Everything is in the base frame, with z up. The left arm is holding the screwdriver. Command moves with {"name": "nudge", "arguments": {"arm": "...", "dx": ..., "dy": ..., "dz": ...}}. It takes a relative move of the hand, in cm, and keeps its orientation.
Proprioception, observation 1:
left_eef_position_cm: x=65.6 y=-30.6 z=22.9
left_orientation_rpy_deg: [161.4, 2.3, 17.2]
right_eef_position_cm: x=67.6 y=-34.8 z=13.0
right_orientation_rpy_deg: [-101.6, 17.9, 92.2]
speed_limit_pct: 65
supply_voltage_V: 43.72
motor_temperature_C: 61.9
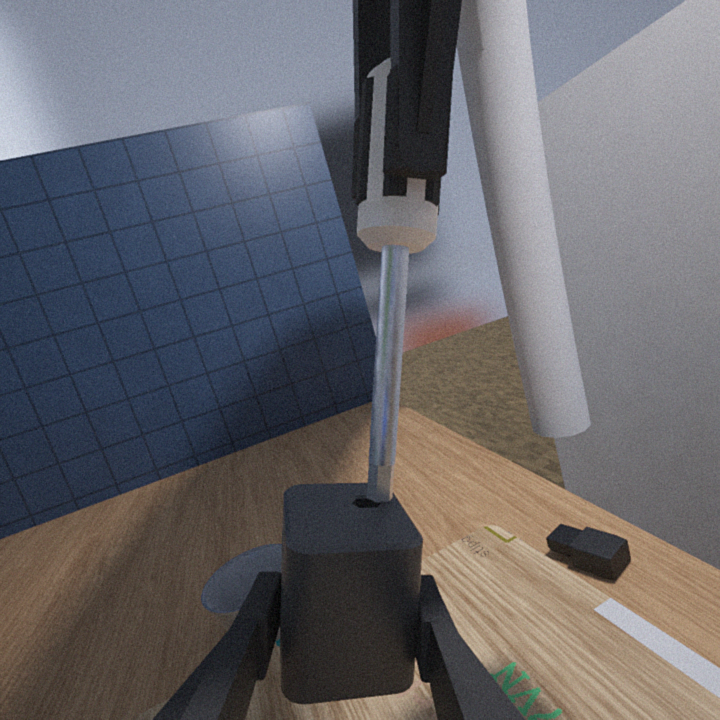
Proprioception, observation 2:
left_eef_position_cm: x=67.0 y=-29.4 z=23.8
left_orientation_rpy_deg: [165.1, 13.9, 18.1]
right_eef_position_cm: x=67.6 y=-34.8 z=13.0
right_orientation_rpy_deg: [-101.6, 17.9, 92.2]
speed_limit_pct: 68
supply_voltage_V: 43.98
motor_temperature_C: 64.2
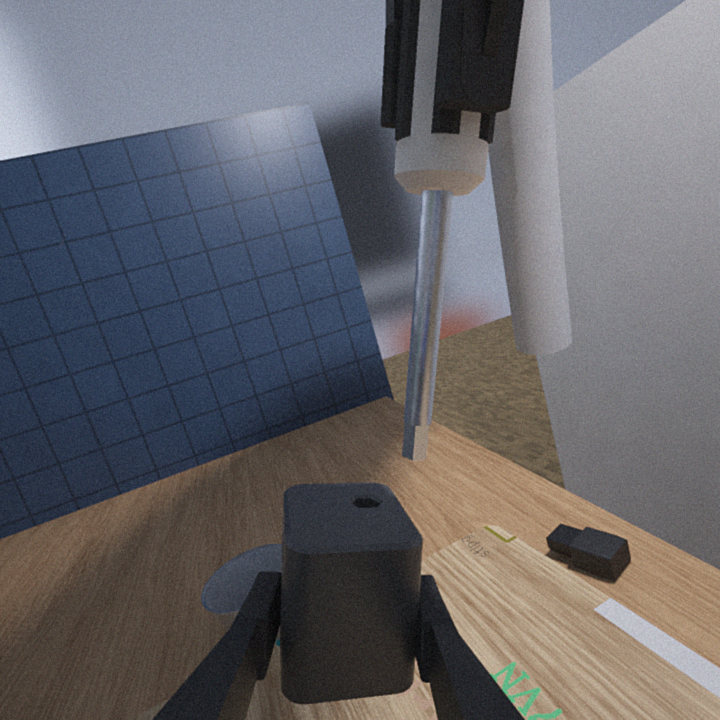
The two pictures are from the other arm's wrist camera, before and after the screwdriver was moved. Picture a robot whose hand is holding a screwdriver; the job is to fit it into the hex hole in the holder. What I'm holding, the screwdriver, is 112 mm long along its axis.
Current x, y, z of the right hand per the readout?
x=67.6 y=-34.8 z=13.0
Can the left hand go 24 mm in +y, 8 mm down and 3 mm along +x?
{"name": "nudge", "arguments": {"arm": "left", "dx": 0.3, "dy": 2.4, "dz": -0.8}}
